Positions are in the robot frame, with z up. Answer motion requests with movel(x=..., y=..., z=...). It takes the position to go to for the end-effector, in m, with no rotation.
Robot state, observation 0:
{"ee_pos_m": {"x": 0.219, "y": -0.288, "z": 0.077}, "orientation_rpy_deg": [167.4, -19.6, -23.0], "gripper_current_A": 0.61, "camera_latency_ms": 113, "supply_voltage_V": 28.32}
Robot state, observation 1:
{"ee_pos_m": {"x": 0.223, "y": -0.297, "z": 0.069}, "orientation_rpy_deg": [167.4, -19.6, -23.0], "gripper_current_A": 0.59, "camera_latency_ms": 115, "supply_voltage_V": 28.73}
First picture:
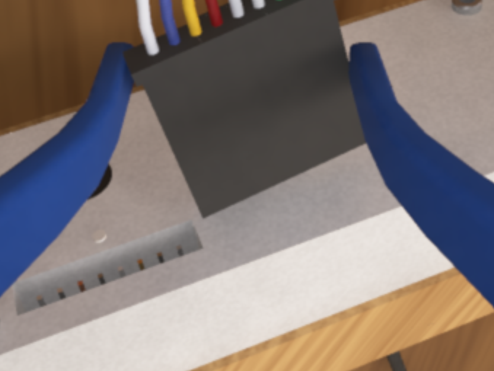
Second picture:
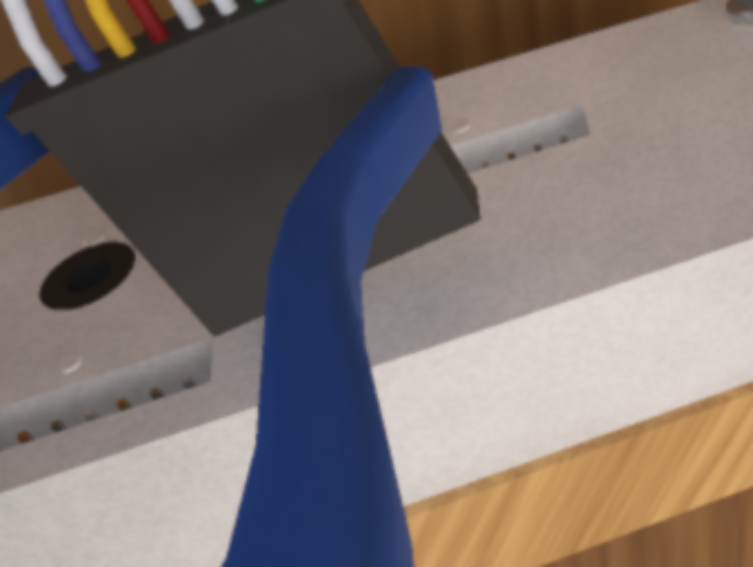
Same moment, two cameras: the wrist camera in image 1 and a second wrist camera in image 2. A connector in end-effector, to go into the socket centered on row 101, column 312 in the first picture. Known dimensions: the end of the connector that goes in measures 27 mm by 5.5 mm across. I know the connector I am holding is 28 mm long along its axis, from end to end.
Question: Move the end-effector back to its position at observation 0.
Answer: movel(x=0.219, y=-0.288, z=0.077)
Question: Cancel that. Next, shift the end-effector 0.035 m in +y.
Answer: movel(x=0.223, y=-0.262, z=0.069)
